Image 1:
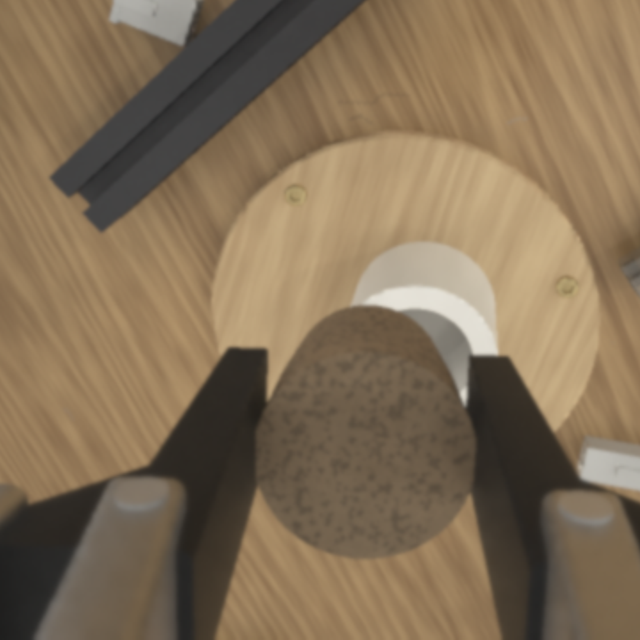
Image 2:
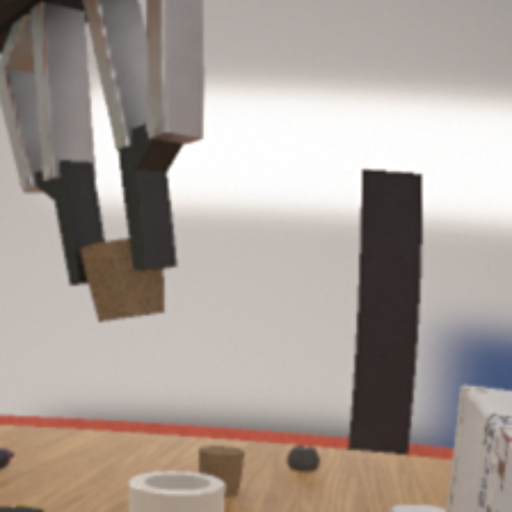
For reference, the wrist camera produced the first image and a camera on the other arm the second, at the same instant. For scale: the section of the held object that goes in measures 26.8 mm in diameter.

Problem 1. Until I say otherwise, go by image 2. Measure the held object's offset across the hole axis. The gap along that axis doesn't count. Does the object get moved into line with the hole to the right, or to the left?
right
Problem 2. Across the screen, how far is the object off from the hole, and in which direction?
19 mm to the left
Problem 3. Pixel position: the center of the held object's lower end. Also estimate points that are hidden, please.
[131, 317]
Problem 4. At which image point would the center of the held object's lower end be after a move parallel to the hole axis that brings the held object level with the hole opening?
[128, 497]
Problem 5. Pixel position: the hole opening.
[177, 481]
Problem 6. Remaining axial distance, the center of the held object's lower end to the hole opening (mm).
66 mm
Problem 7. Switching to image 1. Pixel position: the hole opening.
[416, 359]
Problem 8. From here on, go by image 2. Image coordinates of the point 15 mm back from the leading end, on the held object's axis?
[125, 275]
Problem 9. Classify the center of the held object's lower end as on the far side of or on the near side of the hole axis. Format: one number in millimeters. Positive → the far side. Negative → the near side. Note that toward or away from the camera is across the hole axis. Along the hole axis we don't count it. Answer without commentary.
-26
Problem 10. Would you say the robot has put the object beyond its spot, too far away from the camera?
No
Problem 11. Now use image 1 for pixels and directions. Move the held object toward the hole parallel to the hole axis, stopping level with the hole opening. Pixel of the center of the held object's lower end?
[403, 236]
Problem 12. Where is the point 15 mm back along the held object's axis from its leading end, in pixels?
[366, 417]
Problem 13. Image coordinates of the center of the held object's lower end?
[367, 376]
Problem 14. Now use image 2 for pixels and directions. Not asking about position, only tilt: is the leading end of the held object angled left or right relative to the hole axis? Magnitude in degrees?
right, 9°
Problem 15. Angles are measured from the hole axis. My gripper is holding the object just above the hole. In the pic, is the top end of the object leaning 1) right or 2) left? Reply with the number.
2
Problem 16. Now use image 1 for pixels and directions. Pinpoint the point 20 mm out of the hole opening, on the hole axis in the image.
[410, 402]
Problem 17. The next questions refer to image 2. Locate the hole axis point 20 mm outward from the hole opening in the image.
[178, 434]
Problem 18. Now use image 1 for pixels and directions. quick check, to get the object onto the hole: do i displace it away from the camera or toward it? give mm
away from the camera, 31 mm
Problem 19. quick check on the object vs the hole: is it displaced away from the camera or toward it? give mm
toward the camera, 31 mm
